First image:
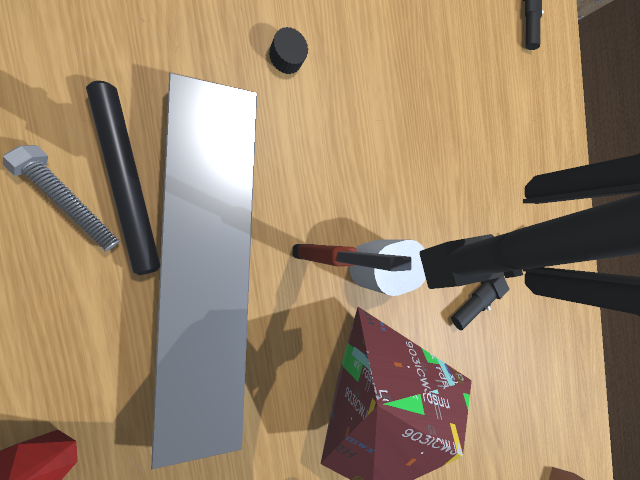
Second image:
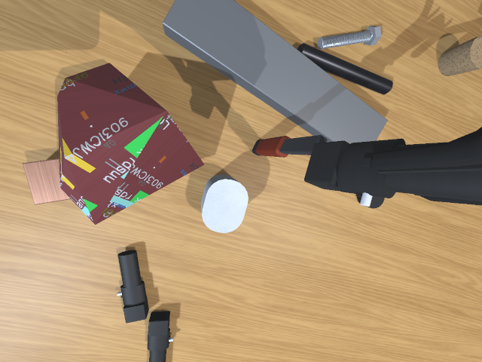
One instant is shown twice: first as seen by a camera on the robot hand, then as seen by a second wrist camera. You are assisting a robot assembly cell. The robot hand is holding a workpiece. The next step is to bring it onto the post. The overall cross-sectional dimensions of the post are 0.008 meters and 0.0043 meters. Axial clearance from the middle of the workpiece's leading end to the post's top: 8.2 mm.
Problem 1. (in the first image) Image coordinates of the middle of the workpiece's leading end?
(445, 265)
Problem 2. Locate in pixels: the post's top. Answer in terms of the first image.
(401, 263)
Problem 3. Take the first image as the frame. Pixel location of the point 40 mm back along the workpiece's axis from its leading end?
(592, 234)
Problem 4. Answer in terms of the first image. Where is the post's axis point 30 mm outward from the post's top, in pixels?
(490, 275)
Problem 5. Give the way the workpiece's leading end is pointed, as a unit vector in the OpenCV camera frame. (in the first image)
[-0.21, 0.21, 0.95]
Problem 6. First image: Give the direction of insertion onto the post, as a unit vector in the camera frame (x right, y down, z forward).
[-0.38, -0.01, 0.92]
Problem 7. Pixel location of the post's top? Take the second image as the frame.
(319, 145)
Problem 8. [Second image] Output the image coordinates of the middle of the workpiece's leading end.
(318, 166)
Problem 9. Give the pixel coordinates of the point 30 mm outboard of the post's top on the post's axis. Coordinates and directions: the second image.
(375, 143)
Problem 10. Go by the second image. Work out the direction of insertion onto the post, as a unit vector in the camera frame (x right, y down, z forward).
[-0.19, -0.13, 0.97]
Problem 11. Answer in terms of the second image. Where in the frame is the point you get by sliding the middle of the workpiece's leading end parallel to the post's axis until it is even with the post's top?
(308, 165)
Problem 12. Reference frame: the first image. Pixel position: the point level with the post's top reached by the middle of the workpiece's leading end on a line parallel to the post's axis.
(425, 263)
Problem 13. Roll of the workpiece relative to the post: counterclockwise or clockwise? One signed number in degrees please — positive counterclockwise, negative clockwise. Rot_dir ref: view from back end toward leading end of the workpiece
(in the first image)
+7
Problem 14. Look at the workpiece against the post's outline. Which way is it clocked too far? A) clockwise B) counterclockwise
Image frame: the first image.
B
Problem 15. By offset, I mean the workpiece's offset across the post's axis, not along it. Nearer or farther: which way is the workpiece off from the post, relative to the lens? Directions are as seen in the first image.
Farther
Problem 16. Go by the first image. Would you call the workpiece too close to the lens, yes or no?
No
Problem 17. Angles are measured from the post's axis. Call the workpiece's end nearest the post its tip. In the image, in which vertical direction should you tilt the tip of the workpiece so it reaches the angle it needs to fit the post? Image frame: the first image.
Up
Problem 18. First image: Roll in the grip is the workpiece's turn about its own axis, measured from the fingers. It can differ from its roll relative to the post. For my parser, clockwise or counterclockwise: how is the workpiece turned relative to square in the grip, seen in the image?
counterclockwise
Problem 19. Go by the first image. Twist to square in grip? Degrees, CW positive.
+8°
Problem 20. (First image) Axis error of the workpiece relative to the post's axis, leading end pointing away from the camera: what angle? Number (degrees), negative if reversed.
+12
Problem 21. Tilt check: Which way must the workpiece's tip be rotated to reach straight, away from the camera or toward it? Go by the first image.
The tip must be rotated 12° toward the camera.
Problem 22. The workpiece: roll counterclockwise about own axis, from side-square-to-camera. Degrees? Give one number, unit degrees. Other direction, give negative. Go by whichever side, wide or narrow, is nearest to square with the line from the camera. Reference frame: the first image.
-1
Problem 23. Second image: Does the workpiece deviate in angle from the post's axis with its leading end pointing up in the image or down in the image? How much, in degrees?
down, 3°
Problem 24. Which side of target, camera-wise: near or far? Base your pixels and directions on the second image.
Near.
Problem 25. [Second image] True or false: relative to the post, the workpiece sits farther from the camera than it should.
False
